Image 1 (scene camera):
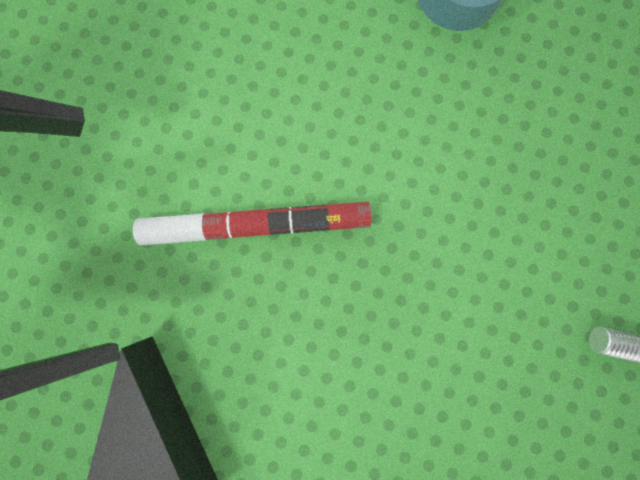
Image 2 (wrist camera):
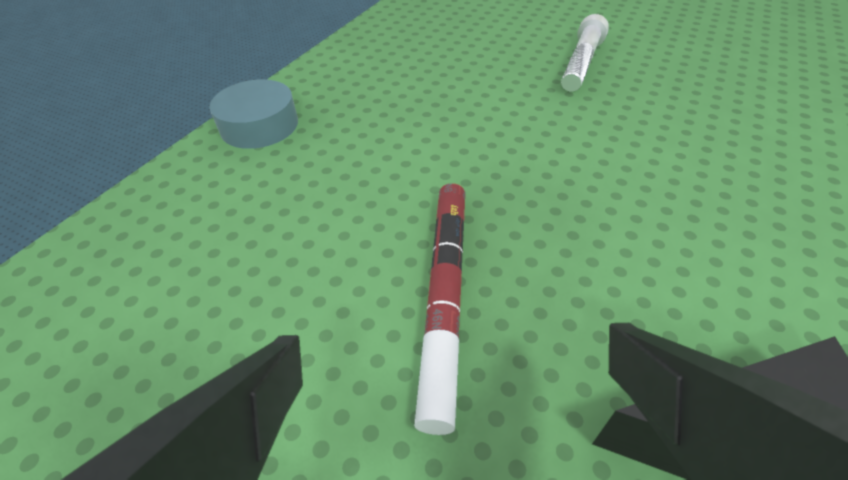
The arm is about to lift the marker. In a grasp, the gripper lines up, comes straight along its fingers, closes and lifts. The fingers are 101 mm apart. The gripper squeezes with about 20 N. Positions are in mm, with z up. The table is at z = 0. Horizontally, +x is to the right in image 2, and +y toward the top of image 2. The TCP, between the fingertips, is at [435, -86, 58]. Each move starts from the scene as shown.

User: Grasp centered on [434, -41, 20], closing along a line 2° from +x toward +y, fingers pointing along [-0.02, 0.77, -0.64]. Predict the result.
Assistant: It slips out of the fingers as they lift.

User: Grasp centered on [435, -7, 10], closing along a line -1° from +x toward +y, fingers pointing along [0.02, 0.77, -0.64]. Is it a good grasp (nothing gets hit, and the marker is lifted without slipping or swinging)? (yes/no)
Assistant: yes

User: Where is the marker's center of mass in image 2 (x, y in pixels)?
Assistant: [445, 287]

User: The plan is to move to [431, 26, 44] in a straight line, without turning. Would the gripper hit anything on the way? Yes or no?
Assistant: No

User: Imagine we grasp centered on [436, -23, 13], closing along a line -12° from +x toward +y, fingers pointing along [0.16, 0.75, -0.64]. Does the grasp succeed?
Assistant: Yes.

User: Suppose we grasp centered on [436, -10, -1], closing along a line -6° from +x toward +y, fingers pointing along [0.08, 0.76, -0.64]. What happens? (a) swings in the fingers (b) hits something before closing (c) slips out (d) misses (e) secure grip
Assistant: b

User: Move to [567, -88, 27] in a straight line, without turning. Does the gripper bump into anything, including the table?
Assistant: Yes

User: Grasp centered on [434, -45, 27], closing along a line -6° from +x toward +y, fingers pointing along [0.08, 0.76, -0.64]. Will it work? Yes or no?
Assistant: No

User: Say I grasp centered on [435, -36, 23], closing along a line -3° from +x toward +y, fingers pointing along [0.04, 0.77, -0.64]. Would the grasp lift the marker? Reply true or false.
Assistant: false

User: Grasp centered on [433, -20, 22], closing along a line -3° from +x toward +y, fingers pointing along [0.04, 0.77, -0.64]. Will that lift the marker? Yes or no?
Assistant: No

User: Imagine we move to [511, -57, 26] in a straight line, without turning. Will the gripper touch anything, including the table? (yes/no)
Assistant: yes

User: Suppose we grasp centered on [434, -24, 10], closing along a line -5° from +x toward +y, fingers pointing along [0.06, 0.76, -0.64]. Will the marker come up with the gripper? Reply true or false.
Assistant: true

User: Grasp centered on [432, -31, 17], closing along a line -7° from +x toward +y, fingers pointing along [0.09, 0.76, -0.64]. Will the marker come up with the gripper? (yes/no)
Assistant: yes

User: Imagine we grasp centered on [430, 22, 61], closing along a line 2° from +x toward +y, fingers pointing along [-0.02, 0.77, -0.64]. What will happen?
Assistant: The fingers miss it, and close on air.
